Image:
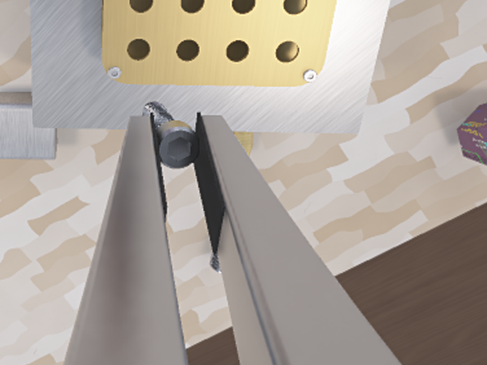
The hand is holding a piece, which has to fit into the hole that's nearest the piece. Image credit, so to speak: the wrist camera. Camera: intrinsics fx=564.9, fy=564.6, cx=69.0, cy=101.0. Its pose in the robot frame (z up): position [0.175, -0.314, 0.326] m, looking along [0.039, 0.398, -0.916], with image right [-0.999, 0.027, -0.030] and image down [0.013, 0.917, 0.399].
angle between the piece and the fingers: 20°

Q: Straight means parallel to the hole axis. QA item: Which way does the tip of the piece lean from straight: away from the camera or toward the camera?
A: The tip leans 5° away from the camera.

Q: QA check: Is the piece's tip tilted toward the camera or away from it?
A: The tip is tilted 5° away from the camera.

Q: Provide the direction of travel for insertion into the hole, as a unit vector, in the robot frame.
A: [0.00, 0.00, -1.00]

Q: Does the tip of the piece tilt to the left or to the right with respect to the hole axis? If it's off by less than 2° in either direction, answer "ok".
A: left

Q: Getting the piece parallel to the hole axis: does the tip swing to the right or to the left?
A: right

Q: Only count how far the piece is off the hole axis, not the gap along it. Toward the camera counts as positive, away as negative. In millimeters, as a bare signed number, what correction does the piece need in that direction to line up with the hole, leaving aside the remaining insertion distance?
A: 3

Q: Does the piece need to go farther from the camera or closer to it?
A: Closer to the camera, by 3 mm.
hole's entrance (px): (138, 49)
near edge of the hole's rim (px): (135, 39)
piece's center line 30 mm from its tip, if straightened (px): (164, 157)
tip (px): (153, 112)

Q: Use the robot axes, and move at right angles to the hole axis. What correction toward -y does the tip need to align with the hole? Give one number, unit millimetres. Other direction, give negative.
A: 3

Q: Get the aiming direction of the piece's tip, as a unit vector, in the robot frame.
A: [0.10, 0.12, -0.99]
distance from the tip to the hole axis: 3 mm
